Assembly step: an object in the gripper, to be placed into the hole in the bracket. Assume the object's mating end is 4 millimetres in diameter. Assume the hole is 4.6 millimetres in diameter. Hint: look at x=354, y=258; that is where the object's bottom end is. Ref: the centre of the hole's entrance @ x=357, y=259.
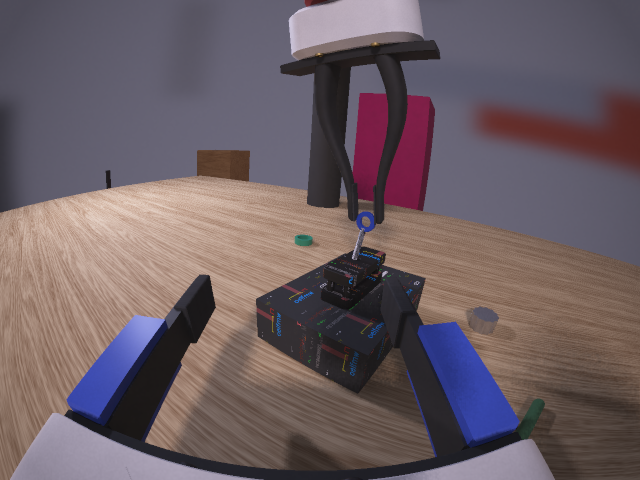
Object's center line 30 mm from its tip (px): x=366, y=219
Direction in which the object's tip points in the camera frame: [-0.22, 0.89, 0.40]
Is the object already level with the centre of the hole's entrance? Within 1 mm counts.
Yes
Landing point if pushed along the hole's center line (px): x=354, y=259
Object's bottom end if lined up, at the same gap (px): x=357, y=258
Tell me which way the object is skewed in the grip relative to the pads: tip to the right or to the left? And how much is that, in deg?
Left, 16°
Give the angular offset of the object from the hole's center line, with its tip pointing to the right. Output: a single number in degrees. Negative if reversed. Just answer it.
-9
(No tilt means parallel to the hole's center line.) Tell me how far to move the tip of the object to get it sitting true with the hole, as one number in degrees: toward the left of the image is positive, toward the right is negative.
-9°
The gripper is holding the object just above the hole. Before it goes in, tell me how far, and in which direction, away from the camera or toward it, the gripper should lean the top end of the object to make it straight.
5 degrees, away from the camera
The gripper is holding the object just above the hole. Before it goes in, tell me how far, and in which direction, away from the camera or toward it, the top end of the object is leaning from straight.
5 degrees, toward the camera
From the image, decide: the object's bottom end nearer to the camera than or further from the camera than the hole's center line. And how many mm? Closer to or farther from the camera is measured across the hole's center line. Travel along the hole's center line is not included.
Nearer, 1.0 mm
